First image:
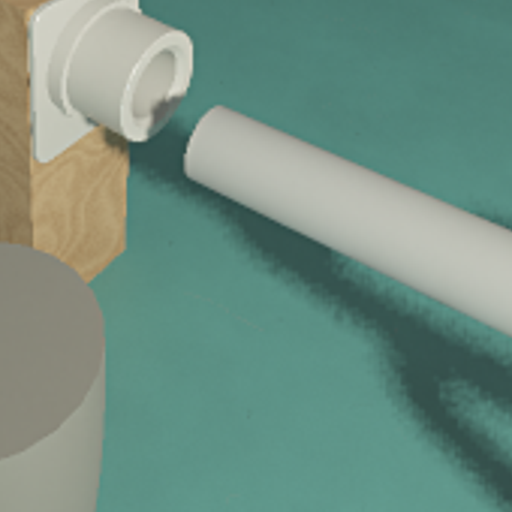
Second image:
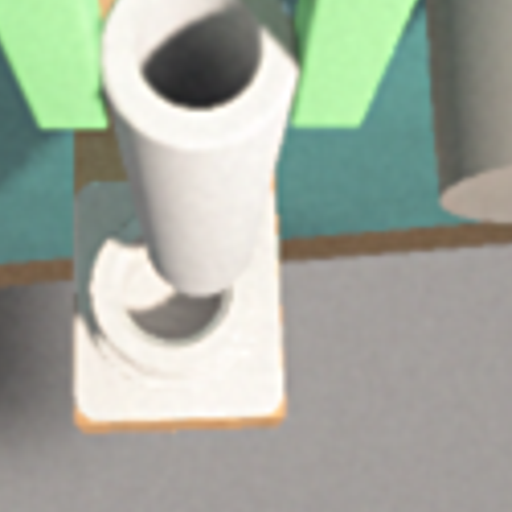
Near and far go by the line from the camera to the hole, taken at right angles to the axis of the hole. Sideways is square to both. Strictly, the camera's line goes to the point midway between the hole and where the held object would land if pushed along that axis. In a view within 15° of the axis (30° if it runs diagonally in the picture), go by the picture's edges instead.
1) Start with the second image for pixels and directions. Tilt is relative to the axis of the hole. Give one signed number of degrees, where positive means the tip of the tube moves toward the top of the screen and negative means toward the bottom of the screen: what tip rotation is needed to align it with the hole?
-3

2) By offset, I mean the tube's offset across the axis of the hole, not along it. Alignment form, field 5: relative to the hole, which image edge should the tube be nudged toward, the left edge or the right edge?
Left edge

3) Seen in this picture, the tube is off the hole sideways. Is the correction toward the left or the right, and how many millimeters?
Toward the left, 5.8 mm

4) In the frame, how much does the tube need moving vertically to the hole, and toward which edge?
5.1 mm, toward the bottom edge

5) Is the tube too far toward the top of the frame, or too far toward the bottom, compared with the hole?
Too far toward the top
